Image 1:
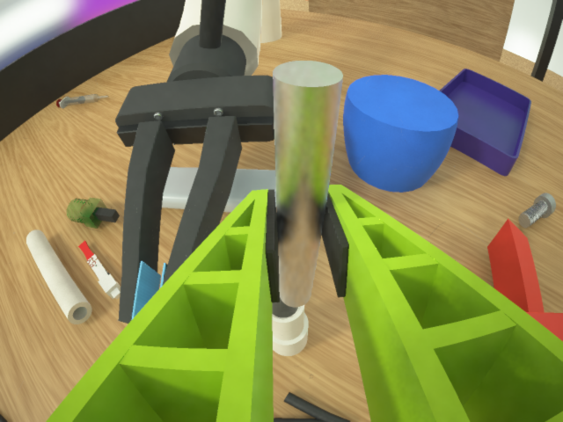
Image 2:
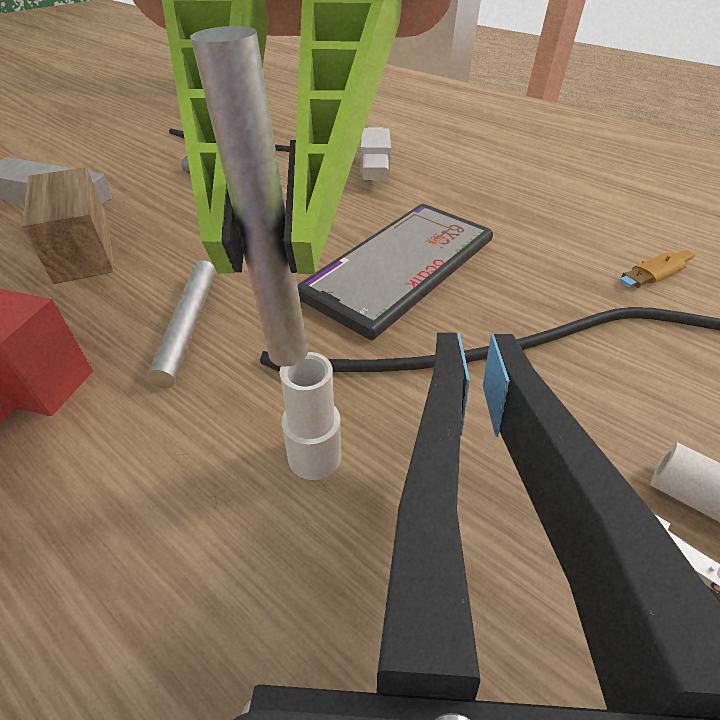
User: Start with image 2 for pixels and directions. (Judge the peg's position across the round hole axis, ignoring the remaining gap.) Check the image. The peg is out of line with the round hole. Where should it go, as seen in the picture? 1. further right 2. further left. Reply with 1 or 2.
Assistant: 1
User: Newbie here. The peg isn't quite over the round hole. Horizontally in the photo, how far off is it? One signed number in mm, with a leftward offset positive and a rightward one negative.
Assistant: +4.6 mm
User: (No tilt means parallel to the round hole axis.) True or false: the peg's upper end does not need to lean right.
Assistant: false
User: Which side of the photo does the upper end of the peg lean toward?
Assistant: The left.
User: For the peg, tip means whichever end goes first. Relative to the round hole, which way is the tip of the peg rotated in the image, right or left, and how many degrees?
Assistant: Right, 3 degrees
